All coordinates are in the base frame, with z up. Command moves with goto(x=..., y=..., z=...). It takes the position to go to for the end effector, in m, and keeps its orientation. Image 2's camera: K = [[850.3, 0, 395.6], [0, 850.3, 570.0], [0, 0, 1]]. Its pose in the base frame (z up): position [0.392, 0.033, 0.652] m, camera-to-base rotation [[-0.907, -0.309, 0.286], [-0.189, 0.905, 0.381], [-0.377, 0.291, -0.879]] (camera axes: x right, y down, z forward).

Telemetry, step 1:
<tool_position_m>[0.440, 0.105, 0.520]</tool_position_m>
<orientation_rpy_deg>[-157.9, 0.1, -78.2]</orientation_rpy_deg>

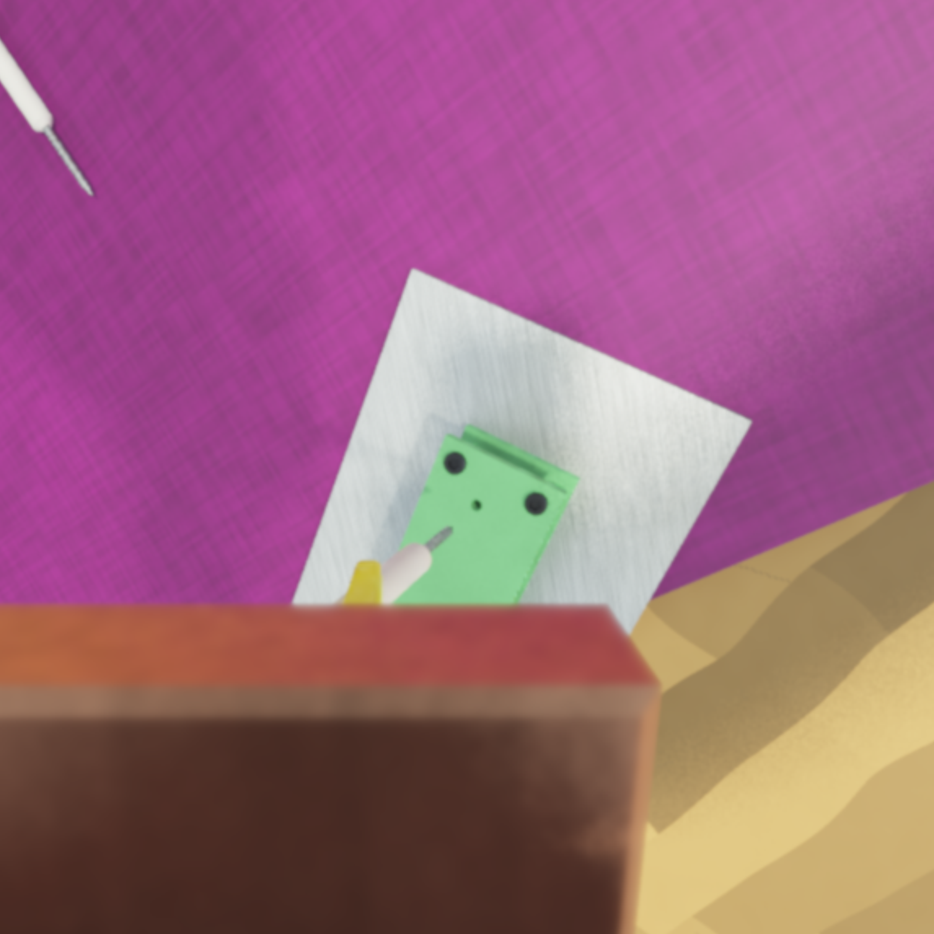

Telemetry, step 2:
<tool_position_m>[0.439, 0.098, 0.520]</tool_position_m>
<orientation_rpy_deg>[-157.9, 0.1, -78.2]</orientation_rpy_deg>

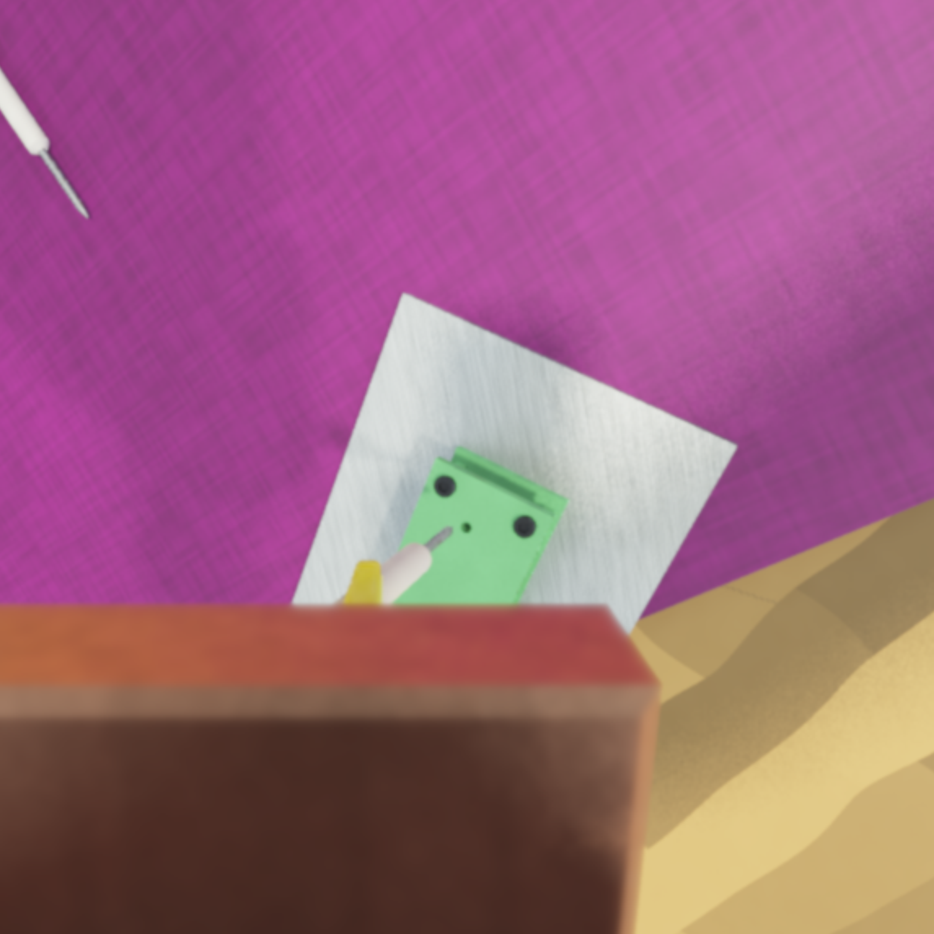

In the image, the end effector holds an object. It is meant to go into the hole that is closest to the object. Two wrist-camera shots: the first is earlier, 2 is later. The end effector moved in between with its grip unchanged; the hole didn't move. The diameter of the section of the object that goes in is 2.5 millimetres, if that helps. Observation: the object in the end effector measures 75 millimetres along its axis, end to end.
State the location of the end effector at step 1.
[0.440, 0.105, 0.520]
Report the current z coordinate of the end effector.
0.520
